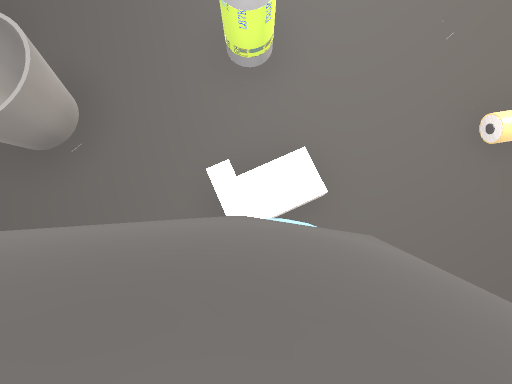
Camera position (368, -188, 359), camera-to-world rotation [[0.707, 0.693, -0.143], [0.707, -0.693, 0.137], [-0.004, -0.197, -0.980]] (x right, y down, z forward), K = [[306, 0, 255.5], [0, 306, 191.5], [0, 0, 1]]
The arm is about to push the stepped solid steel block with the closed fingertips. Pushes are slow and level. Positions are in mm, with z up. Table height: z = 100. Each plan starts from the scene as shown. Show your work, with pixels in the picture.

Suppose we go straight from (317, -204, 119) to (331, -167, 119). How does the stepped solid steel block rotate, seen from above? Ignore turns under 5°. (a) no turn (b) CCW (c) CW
Center of mass: (257, 193)
Path: (196, 221) to (242, 200)
The line of the push goes through the center of mass.
That leaves almost no lever to turn it.
Answer: a

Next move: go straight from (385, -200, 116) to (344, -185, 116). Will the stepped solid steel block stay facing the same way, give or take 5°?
Center of mass: (257, 193)
Path: (260, 280) to (238, 228)
Looking along the push, its line passes 25 mm left of the center of mass.
Pushing on the left turns it clockwise.
Answer: No.

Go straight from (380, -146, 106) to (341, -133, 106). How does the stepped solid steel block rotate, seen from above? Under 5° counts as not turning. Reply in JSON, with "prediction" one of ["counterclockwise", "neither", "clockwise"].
Center of mass: (257, 193)
Path: (303, 227) to (279, 183)
Looking along the push, its line passes 22 mm right of the center of mass.
Pushing on the right turns it counterclockwise.
Answer: {"prediction": "counterclockwise"}

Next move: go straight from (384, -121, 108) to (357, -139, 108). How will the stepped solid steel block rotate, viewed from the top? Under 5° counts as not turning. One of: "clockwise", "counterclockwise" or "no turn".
Center of mass: (257, 193)
Path: (327, 208) to (289, 201)
Looking along the push, its line passes 1 mm right of the center of mass.
The fingertip meets that side 55° from head-on, so it slides along it, and the force ends up right of the center of mass.
That turns it counterclockwise.
Answer: counterclockwise
